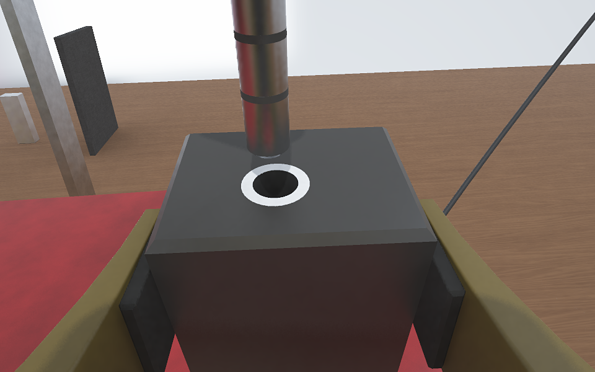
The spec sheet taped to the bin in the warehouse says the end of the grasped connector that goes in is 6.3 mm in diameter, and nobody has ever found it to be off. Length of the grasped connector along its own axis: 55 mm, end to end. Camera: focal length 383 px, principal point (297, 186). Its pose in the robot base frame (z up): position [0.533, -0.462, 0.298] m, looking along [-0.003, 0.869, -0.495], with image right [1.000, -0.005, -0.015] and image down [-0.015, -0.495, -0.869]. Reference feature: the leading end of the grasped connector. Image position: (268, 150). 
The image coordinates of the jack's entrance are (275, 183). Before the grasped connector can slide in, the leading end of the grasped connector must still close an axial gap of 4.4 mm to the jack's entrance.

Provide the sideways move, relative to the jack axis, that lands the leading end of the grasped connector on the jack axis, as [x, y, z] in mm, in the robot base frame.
[0.9, -2.5, -0.4]
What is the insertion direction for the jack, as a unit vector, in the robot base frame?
[0.00, 0.15, -0.99]
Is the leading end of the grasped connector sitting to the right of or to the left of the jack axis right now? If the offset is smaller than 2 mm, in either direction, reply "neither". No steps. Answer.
neither
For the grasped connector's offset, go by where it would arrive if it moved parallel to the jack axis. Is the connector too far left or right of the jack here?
left
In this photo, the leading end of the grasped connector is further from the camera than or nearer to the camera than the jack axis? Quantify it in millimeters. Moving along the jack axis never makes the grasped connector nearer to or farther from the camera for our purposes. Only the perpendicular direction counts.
Further, 2.6 mm
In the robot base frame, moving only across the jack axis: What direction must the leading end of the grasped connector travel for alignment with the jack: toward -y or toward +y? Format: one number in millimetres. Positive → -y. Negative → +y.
2.5
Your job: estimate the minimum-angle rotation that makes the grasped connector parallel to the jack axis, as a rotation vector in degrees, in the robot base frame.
[0, 0, 0]
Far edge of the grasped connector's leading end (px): (268, 142)
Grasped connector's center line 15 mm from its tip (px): (261, 48)
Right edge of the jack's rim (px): (298, 182)
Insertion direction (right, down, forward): [0.01, 0.78, 0.62]
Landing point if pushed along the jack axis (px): (270, 173)
